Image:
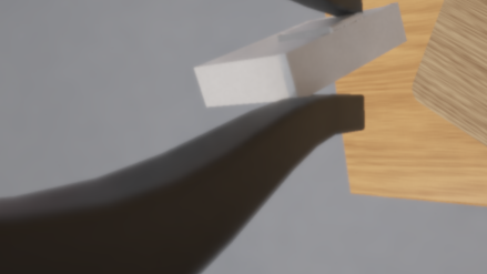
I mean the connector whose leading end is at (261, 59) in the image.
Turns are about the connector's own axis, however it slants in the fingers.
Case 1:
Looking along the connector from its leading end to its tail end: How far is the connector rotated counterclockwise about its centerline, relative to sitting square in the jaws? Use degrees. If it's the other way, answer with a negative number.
-19.2

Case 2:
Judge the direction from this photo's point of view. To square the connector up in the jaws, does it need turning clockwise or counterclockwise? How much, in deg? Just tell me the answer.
19.2 degrees clockwise

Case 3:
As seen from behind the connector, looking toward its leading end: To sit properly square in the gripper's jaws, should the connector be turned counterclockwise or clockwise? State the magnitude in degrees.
19.2 degrees clockwise

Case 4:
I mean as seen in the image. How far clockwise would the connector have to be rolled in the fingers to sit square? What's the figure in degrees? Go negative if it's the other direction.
19.2
